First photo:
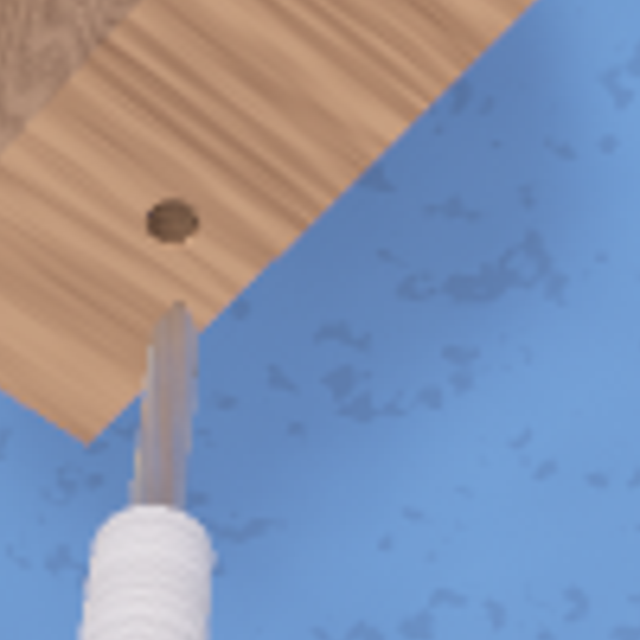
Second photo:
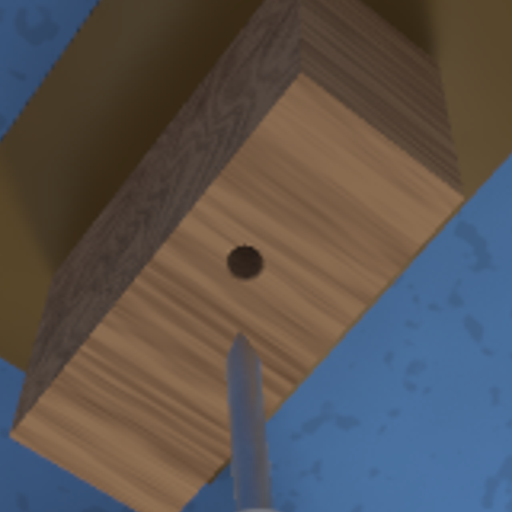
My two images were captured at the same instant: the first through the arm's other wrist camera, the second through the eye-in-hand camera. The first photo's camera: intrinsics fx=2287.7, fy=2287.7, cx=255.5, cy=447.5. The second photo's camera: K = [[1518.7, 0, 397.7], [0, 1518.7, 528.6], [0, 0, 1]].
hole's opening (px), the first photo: (172, 224)
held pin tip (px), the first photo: (178, 302)
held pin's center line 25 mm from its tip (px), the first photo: (164, 443)
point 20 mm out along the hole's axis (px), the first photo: (176, 337)
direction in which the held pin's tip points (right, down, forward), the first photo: [0.02, -0.54, 0.84]
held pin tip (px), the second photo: (240, 332)
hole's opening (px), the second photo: (244, 262)
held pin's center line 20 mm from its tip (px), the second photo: (247, 423)
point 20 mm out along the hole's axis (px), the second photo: (240, 333)
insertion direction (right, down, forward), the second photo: [-0.05, -0.61, 0.79]
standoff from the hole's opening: 16.8 mm
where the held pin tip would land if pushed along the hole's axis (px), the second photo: (243, 273)
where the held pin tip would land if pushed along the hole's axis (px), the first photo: (174, 209)
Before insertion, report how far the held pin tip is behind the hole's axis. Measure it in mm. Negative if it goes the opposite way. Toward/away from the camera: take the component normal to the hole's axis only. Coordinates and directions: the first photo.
-1.7
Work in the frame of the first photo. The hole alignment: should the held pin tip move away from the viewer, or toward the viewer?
away
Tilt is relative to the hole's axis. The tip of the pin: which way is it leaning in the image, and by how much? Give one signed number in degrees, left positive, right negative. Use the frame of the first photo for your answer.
-4°
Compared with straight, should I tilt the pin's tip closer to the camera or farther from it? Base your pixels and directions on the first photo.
Closer to the camera.
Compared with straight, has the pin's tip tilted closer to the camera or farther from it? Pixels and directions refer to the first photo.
Farther from the camera.
